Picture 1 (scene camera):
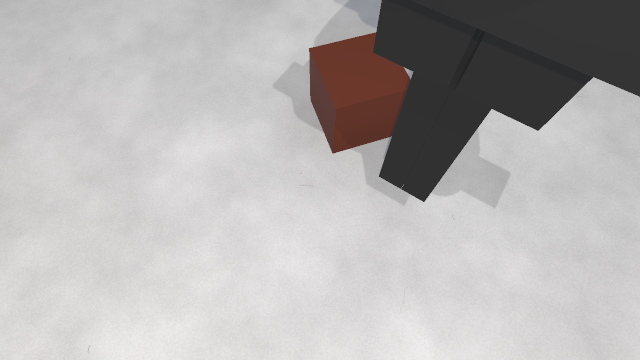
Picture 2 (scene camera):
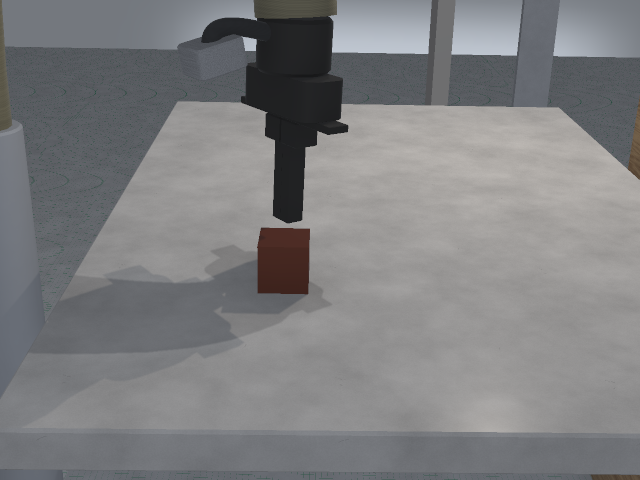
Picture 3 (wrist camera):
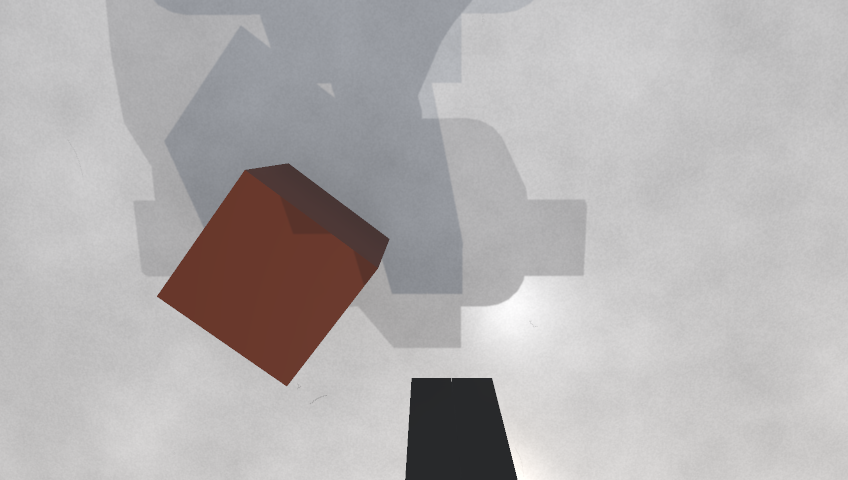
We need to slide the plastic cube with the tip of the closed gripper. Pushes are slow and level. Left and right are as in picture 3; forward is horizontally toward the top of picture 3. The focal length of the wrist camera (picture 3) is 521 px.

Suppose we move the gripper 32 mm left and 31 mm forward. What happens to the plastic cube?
It slides, and turns counterclockwise by about 15° (seen from above).
